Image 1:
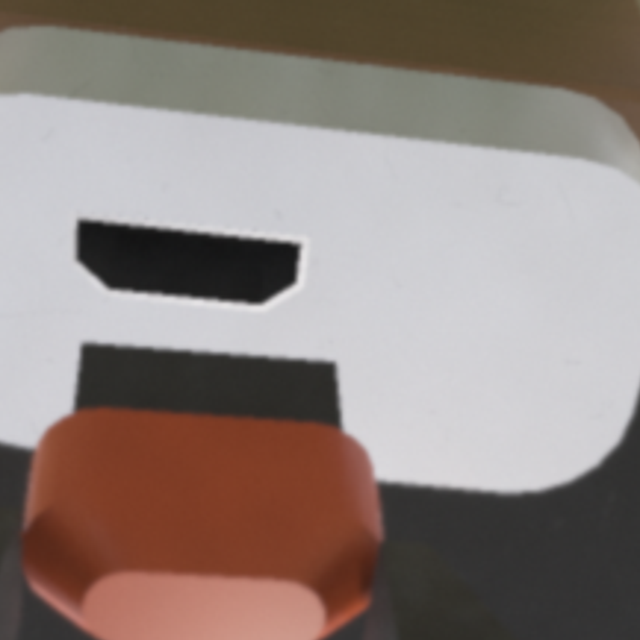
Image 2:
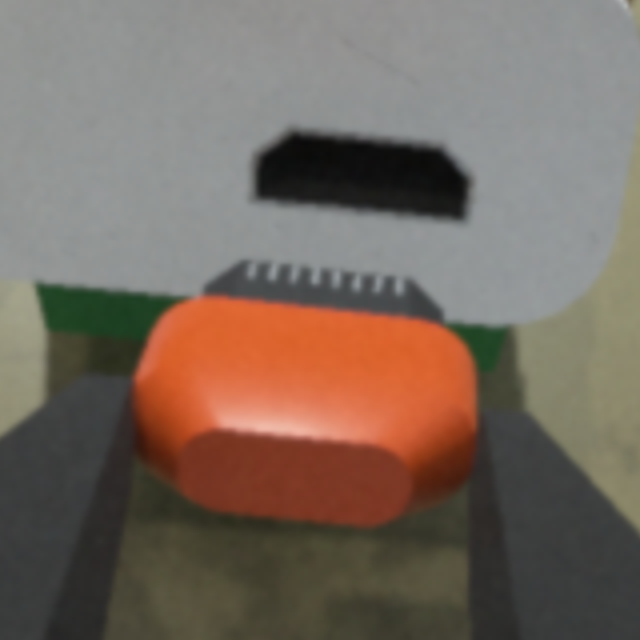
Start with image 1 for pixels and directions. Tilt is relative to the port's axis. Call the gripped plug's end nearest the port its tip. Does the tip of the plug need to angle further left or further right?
Further right
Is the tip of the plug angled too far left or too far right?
Too far left
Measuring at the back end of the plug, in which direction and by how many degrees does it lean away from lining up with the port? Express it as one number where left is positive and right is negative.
-2°
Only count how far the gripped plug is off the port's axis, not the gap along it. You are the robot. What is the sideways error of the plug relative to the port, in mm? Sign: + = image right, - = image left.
+3.0 mm
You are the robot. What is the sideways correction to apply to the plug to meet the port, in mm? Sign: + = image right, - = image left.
-3.0 mm
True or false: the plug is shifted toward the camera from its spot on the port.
True
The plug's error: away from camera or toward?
Toward the camera.
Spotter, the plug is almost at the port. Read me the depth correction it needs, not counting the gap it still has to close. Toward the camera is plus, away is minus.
-3.0 mm
